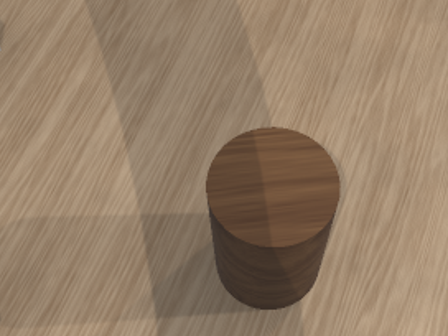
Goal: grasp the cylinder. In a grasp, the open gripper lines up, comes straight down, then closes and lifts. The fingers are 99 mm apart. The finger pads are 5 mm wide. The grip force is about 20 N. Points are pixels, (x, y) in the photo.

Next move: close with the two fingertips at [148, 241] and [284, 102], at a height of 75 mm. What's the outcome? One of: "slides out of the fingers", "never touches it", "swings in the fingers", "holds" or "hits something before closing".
slides out of the fingers
